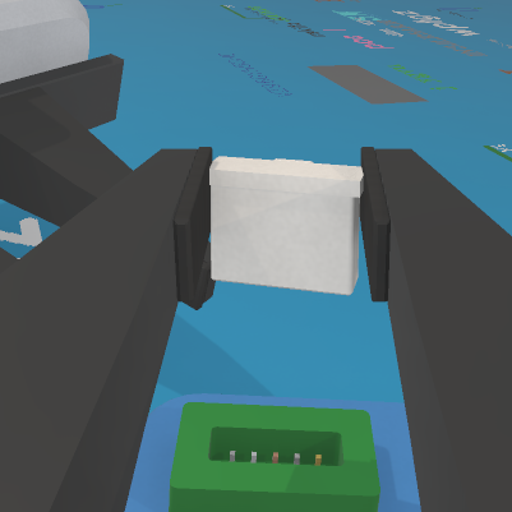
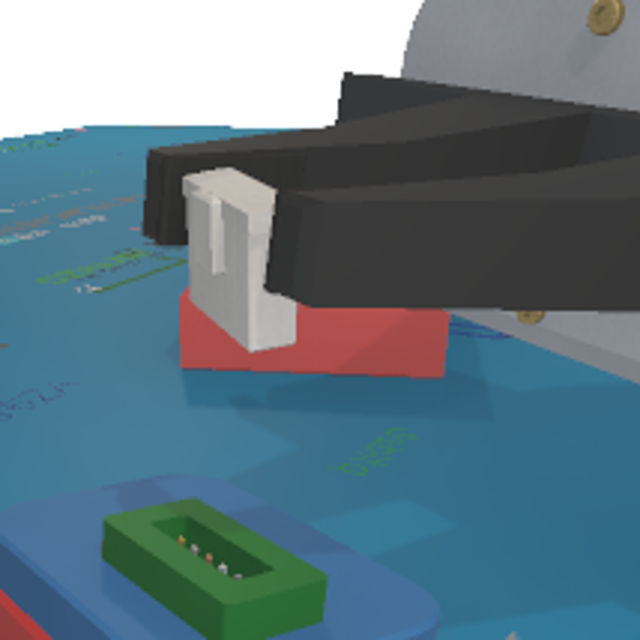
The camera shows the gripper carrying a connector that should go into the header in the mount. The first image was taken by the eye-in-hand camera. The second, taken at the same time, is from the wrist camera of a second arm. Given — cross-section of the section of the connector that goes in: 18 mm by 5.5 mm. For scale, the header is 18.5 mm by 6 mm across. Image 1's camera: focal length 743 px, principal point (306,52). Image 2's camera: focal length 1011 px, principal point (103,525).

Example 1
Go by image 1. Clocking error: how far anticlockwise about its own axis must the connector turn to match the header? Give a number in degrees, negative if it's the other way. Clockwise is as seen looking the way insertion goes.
15
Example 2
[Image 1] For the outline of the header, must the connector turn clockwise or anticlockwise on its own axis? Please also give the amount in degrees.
15° anticlockwise
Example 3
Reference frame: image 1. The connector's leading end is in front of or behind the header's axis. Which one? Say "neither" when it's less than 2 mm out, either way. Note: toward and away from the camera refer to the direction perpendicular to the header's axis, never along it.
neither
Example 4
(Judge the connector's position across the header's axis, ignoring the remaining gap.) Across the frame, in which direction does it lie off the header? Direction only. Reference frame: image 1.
left
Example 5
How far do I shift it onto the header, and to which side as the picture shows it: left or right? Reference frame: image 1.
0.8 mm to the right
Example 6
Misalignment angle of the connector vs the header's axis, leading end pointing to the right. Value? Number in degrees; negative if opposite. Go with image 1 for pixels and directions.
4
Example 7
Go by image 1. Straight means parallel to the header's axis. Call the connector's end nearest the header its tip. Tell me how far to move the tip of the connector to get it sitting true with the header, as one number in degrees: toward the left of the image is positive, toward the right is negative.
4°
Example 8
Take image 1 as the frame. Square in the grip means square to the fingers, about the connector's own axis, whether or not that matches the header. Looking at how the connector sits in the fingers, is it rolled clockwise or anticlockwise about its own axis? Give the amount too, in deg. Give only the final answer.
13° clockwise
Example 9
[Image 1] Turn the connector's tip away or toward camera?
away
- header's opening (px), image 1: (276,446)
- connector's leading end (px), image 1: (284,279)
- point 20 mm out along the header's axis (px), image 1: (287,322)
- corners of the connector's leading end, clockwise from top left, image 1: (224,263), (358,277), (351,296), (209,281)
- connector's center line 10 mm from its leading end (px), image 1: (285,203)
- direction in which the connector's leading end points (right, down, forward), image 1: [-0.01, 0.99, 0.13]
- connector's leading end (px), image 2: (240,322)
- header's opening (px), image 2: (209,545)
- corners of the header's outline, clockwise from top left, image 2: (147,523), (186,514), (276,569), (235,580)
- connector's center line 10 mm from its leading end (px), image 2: (239,232)
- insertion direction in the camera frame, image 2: [-0.02, 0.91, 0.40]
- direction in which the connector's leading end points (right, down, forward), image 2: [0.08, 0.85, 0.52]
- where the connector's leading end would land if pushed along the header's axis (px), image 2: (223,545)
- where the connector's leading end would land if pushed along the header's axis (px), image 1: (270,454)
